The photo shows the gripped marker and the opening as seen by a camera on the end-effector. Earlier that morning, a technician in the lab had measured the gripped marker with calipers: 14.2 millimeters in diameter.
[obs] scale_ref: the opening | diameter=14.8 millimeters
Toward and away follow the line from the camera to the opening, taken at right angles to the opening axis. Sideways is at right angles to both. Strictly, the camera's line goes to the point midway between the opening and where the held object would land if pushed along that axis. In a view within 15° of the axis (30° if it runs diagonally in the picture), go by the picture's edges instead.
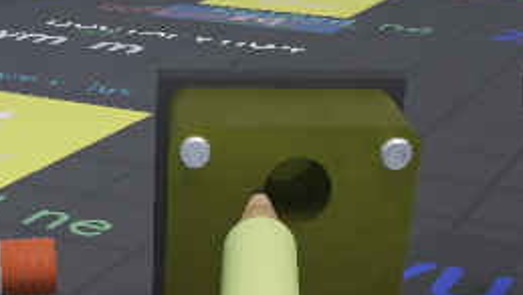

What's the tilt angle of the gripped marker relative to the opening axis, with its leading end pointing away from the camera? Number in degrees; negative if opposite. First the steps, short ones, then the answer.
If it were straight, the gripped marker would be seen about 19° from end-on
It's seen about 23° from end-on
Its rear end leans 23 - 19 = 4° farther from the camera, so its leading end points closer to the camera
Answer: -4
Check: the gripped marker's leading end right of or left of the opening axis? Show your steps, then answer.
Leading end at (259, 189), opening at (297, 191)
Gap along the axis ≈ 1.0 mm
Pushed straight in, it lands at (258, 187)
Its miss has a component of 35.8 px left
Scale that way ≈ 4.71 px/mm
Offset = 35.8 / 4.71 = 7.6 mm
Answer: left
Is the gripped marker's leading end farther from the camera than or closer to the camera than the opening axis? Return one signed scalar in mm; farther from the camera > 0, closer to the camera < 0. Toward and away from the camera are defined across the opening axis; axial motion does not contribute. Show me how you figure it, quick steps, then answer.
Leading end at (259, 189), opening at (297, 191)
Gap along the axis ≈ 1.0 mm
Pushed straight in, it lands at (258, 187)
Its miss has a component of 16.5 px closer to the camera
Scale that way ≈ 4.44 px/mm
Offset = 16.5 / 4.44 = 3.7 mm
Answer: -3.7
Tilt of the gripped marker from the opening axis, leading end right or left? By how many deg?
right, 6°
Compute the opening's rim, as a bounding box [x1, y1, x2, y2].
[263, 157, 331, 223]
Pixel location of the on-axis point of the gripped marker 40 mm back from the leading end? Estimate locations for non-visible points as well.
(259, 273)
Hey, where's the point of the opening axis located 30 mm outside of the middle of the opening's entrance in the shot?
(315, 239)
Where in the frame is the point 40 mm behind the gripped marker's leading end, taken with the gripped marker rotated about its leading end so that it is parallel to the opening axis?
(277, 256)
